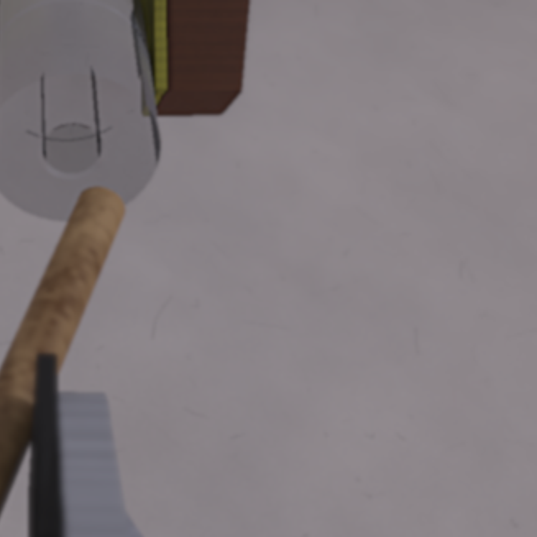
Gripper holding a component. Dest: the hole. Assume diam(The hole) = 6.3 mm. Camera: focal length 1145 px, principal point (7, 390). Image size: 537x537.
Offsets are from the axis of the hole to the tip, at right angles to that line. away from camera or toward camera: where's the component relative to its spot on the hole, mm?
toward camera, 2.1 mm

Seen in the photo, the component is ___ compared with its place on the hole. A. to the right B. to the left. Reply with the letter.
A

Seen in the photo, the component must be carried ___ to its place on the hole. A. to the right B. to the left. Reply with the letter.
B

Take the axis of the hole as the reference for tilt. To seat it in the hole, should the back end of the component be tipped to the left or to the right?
right

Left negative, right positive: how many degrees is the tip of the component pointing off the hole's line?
18°

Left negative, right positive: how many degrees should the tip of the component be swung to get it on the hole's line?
-18°
